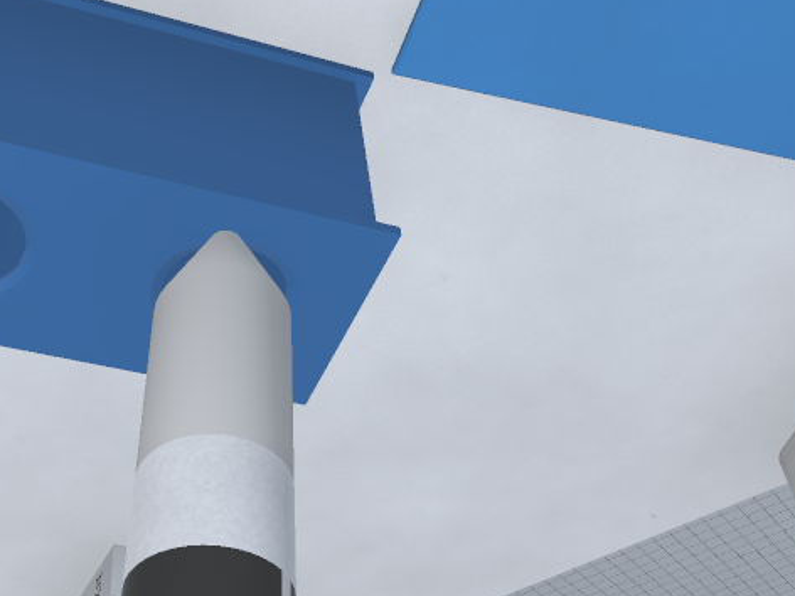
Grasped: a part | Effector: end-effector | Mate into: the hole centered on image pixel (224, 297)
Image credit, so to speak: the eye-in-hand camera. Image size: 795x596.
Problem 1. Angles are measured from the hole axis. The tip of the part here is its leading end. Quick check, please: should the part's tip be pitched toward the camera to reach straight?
Yes
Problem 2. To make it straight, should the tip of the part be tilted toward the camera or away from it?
The tip should be tilted 4.0° toward the camera.
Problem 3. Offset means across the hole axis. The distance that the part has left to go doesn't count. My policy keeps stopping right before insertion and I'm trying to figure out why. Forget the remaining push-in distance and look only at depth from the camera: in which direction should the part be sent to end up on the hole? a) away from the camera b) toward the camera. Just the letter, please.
a
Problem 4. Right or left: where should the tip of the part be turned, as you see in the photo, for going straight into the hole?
left
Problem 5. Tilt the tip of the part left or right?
Left
